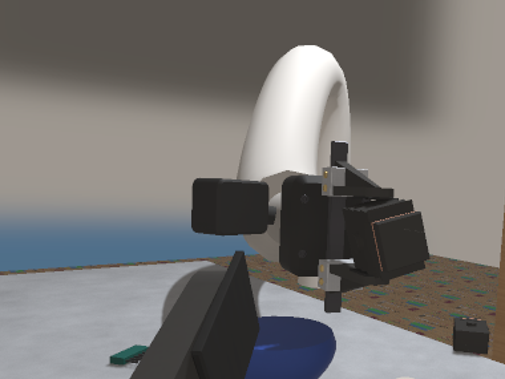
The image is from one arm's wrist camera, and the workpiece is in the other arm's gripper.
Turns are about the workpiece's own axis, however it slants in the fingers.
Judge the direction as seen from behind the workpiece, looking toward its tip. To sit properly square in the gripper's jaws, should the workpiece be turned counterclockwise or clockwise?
counterclockwise

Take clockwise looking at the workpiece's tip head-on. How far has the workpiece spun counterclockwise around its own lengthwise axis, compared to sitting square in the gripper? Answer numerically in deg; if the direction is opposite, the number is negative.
15
